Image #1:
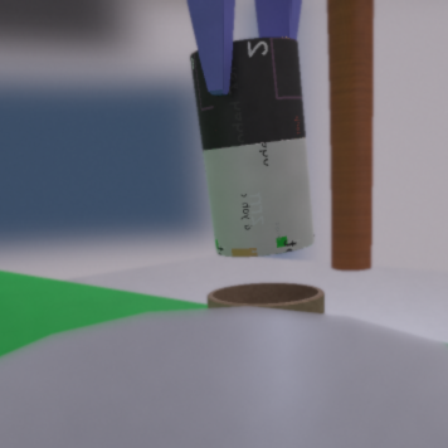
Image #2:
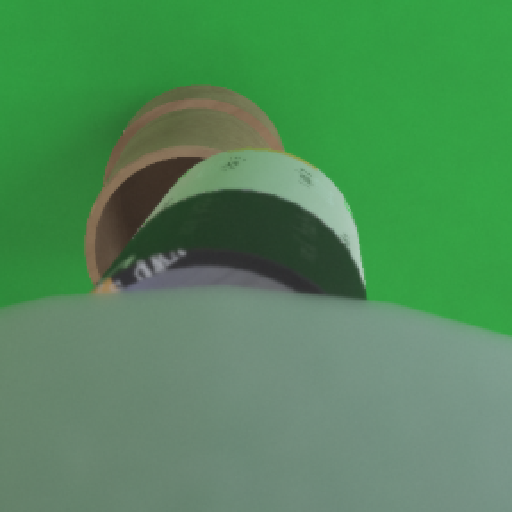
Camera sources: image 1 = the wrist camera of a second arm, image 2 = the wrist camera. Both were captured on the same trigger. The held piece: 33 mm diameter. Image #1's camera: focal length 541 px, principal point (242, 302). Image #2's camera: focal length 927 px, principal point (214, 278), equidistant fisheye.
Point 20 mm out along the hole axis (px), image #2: (184, 290)
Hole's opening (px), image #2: (189, 250)
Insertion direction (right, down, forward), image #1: [0.04, 0.98, 0.21]
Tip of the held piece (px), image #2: (255, 249)

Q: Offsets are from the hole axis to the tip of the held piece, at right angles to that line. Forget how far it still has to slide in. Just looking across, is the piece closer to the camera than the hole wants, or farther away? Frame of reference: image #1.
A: farther away
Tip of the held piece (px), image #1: (265, 246)
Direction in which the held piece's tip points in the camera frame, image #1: [0.12, 0.96, 0.27]
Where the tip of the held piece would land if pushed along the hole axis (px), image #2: (253, 226)
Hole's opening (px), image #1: (265, 292)
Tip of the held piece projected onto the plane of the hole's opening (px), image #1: (266, 285)

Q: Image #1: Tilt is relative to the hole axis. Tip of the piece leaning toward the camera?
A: No

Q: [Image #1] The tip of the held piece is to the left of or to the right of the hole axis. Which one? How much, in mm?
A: 0.4 mm right
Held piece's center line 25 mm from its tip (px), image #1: (256, 170)

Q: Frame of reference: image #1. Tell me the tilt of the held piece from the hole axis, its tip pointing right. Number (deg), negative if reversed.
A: 5

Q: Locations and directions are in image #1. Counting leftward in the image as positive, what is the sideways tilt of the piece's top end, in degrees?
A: 5°
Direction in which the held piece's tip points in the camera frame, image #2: [0.11, -0.29, 0.95]
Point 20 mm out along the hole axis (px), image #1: (263, 229)
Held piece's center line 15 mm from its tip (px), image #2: (247, 276)
